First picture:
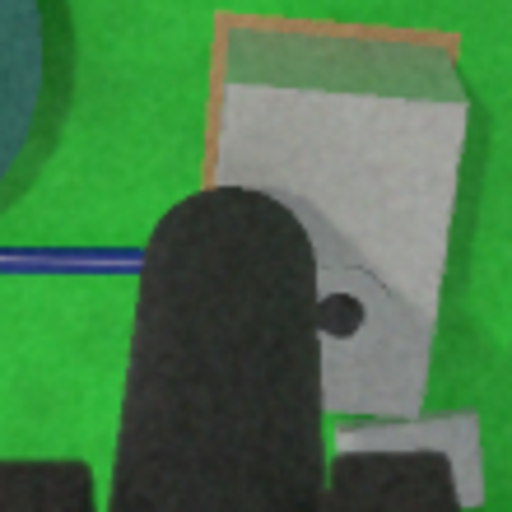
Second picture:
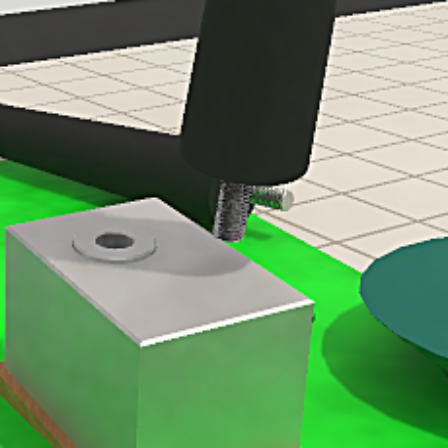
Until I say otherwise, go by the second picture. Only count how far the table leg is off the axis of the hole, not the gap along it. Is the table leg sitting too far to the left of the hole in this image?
No
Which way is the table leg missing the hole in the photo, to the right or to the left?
It's missing it to the right.
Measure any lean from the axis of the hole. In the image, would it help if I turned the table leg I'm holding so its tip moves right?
Yes
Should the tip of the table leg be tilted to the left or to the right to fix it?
The tip should be tilted to the right.
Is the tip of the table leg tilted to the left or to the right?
The tip is tilted to the left.
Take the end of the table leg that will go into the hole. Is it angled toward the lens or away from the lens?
Away from the lens
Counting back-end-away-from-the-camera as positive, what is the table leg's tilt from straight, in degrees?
-6.9 degrees
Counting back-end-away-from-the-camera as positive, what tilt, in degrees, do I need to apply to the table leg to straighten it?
6.9 degrees
